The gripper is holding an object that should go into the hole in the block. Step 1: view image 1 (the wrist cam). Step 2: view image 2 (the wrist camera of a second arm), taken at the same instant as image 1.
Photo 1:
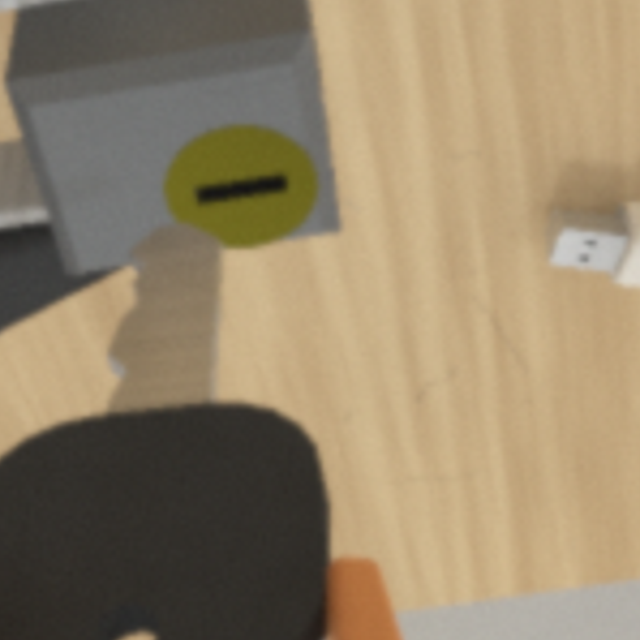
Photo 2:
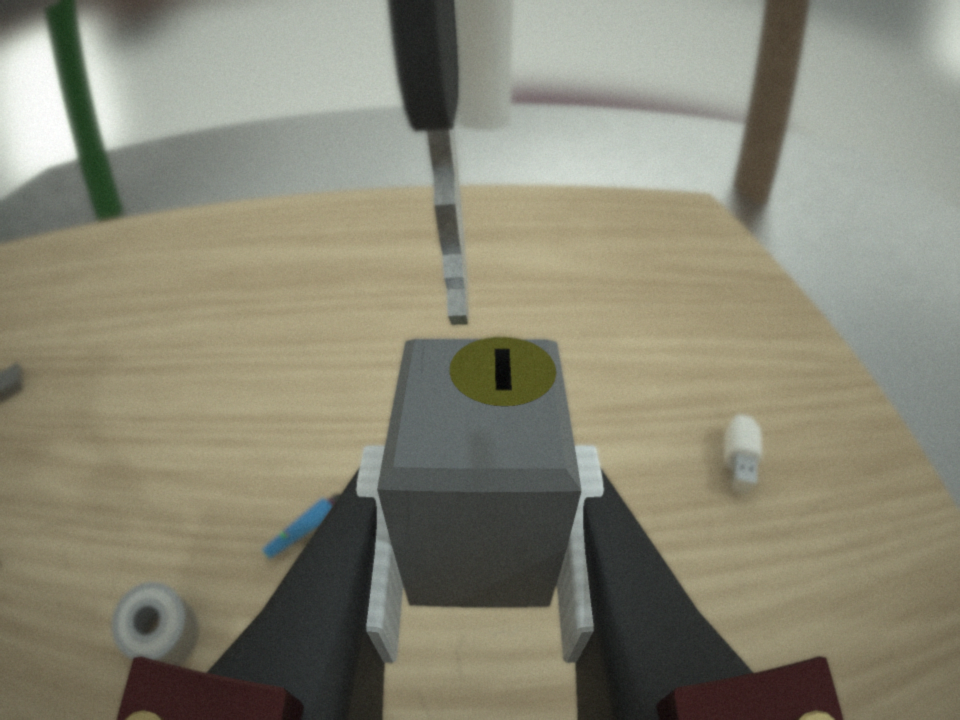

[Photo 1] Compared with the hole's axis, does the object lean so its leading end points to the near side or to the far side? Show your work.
If it were straight, the object would be seen about 39° from end-on
It's seen about 36° from end-on
Its back end leans 39 - 36 = 3° to the near side, so its leading end points to the far side
So: far side
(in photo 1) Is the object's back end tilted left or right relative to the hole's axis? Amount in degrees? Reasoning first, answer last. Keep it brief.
Leading end at [173, 234]
30 mm back along its center line: [147, 494]
If it were straight, that would be at [170, 508]
The difference has a component of 22.8 px left
At about 14.64 px/mm, that's 22.8 / 14.64 = 1.6 mm
Its back end leans asin(1.6 / 30) = 3° that way, so its leading end points right
So: 3 degrees left
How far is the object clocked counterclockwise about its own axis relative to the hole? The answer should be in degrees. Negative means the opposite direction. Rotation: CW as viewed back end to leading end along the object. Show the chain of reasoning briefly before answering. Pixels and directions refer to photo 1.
Across its leading end, its midline runs from [159, 236] to [188, 232]
Matched to the hole, that would run from [159, 236] to [188, 232]
So it's rolled about 0°
So: 0
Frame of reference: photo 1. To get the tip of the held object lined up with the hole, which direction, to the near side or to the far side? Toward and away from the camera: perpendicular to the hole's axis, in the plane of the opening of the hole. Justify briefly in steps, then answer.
Photo 1: leading end at [173, 234], hole at [241, 188]
Photo 2: leading end at [460, 318], hole at [502, 368]
Let g be the gap along the axis, d the offset away from photo 1's camera, and s the offset to the right in photo 1
s ≈ -6.0 mm
In photo 1 it looks 3.5 mm out along the axis: 0.6 g + 0.8 d + 0.03 s = 3.5
In photo 2 it looks 5.5 mm out along the axis: 0.76 g - 0.08 d + 0.64 s = 5.5
Solving: g = 11.8 mm, d = -4.3 mm
So: far side
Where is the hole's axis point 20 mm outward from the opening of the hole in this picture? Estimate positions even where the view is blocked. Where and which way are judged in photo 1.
[248, 336]
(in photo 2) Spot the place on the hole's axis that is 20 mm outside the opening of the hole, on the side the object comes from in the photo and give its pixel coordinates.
[507, 232]
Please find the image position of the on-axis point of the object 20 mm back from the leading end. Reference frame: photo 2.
[443, 145]
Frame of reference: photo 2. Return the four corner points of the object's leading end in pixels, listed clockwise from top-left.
[452, 311], [468, 311], [468, 324], [451, 325]
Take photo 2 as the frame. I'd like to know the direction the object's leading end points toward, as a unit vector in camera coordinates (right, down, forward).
[0.06, 0.74, 0.67]
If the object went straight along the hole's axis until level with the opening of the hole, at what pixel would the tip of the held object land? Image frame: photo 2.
[462, 395]
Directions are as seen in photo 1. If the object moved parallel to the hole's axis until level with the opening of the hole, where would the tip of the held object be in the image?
[174, 152]
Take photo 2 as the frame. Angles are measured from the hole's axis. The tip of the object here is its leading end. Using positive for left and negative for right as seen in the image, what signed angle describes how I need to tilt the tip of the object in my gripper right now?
3°
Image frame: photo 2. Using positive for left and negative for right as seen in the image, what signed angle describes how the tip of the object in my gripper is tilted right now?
-3°
